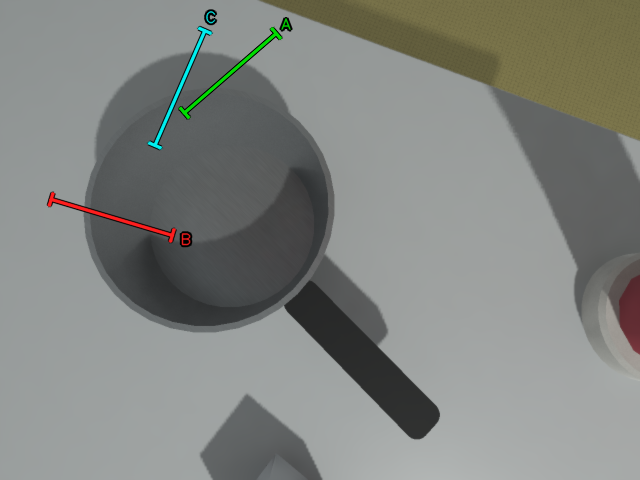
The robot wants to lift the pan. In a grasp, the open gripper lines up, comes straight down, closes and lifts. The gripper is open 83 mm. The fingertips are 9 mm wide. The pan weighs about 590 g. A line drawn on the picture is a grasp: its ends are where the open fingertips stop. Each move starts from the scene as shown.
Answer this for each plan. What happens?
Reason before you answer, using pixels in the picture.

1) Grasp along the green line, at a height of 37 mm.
Open fingertips: [184, 112] and [276, 33]
Way in: a finger hits the pan at [167, 99].
Answer: A finger hits the pan on the way in.

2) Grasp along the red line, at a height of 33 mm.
Open fingertips: [51, 199] and [172, 235]
Way in: clear.
The fingers overlap it by 31 mm from their tips.
Width at the pads: 11 mm
Once gripped, the pads press on it about 10° from head-on.
Weight: about 590 g
Center of mass: [231, 224], 71 mm horizontally from the middle of where it's gripped
That's more twist than the pads can resist.
Answer: It swings in the fingers, since they grip too far from its center of mass.
